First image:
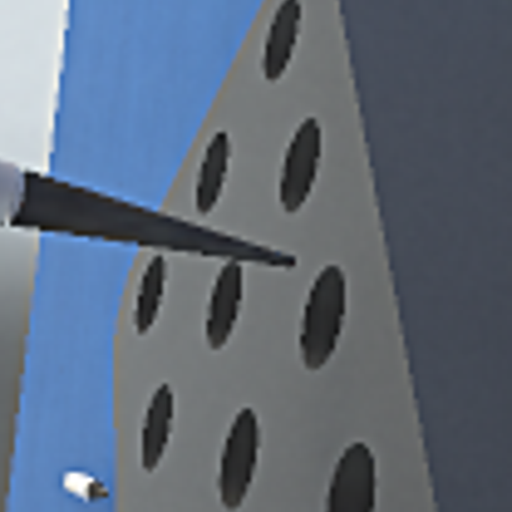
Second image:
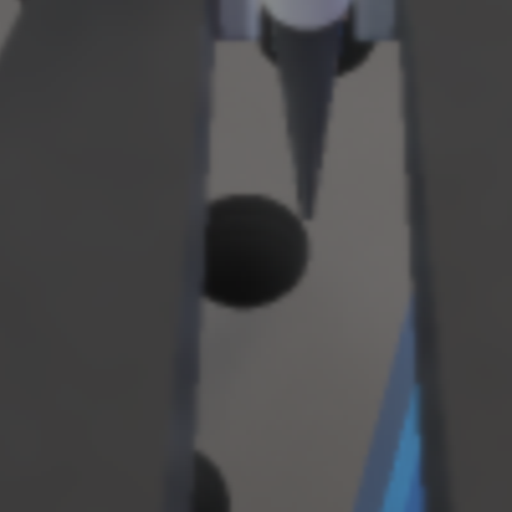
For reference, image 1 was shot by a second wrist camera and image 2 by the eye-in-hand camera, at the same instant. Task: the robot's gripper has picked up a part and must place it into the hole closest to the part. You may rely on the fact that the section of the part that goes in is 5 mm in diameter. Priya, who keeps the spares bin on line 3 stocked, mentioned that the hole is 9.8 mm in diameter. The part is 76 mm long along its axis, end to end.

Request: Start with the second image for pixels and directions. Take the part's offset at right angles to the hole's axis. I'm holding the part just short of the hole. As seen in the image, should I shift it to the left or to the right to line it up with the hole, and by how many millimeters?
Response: To the left, 4.7 mm
